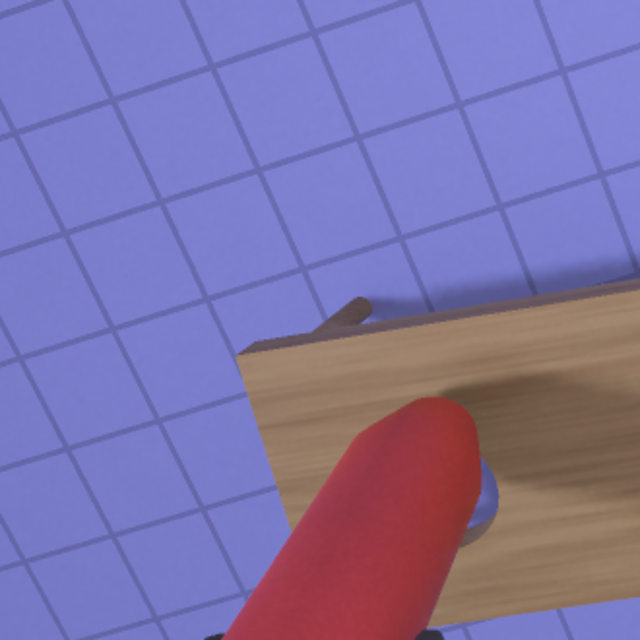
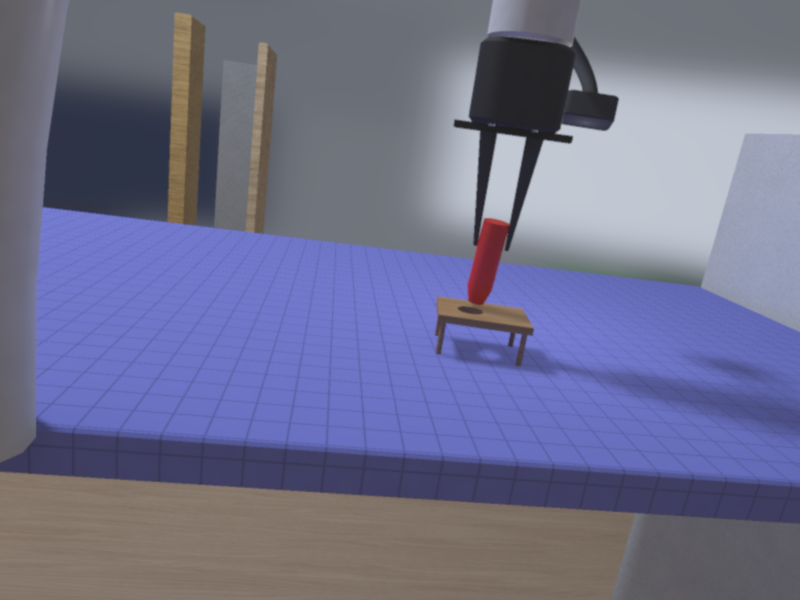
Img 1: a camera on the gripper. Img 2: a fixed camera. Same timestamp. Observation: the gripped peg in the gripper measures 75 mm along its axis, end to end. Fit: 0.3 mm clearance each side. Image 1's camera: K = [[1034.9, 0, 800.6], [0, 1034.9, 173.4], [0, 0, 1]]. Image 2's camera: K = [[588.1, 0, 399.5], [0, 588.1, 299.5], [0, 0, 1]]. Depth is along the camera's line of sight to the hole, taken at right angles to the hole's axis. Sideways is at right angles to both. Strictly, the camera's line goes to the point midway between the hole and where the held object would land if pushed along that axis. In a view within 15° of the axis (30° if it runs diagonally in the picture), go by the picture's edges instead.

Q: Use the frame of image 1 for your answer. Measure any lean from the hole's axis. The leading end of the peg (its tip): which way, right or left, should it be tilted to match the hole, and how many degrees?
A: Right, 6°
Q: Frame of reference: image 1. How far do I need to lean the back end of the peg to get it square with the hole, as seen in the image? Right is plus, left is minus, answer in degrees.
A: -6°
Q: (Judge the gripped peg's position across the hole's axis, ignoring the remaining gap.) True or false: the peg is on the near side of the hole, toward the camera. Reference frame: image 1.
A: True
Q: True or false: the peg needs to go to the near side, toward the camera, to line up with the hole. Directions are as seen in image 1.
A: False
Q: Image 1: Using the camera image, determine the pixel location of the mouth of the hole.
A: (436, 494)
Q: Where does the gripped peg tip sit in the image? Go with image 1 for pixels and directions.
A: (435, 433)
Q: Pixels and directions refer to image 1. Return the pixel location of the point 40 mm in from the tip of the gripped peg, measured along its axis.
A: (354, 587)
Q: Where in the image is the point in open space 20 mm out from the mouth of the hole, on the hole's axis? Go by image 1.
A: (392, 558)
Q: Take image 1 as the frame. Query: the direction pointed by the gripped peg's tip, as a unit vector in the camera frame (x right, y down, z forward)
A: [-0.06, -0.30, 0.95]
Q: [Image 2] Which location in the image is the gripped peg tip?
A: (475, 301)
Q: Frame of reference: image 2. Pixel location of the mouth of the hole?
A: (470, 310)
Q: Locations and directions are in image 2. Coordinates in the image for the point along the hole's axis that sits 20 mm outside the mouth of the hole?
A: (474, 288)
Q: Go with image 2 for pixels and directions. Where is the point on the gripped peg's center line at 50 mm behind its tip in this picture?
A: (489, 249)
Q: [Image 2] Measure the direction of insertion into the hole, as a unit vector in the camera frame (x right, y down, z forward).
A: [-0.14, 0.95, 0.27]
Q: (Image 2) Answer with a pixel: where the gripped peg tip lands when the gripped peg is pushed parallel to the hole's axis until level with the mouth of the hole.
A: (474, 306)
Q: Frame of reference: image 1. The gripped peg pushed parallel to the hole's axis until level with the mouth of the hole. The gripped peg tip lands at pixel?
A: (444, 421)
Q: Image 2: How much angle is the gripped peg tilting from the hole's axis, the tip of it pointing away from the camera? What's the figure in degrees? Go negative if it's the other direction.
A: 4
